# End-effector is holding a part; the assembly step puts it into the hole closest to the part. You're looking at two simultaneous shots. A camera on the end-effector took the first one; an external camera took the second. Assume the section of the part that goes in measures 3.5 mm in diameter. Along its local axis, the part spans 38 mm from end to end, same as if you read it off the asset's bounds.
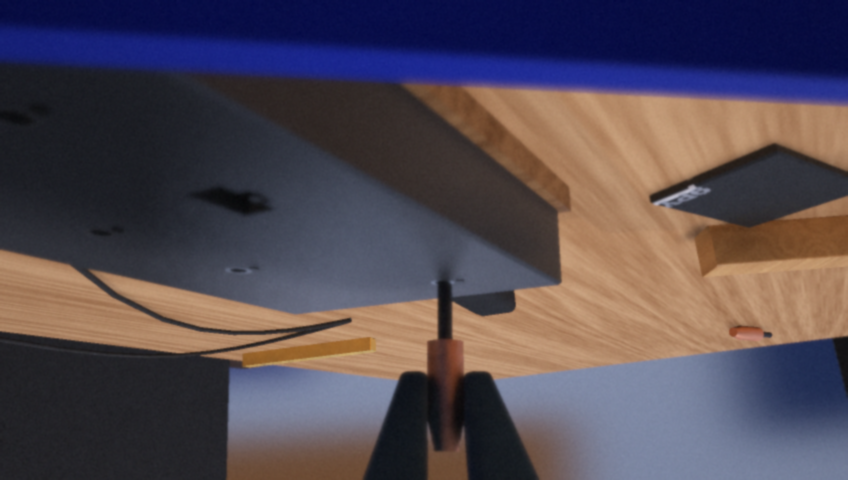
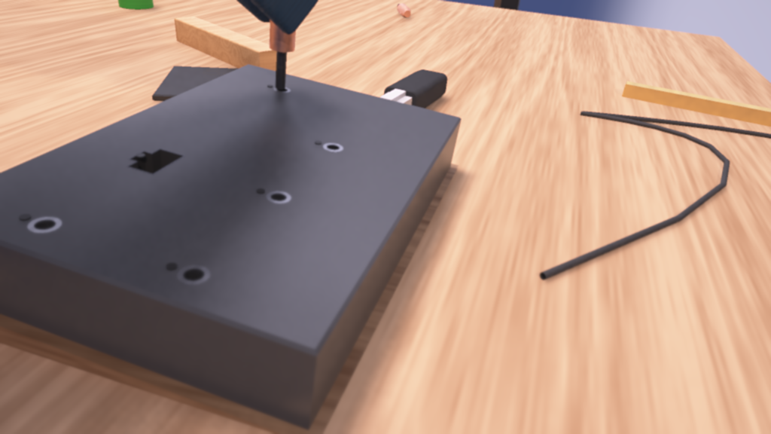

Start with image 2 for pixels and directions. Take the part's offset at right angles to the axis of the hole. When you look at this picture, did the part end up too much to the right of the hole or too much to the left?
left
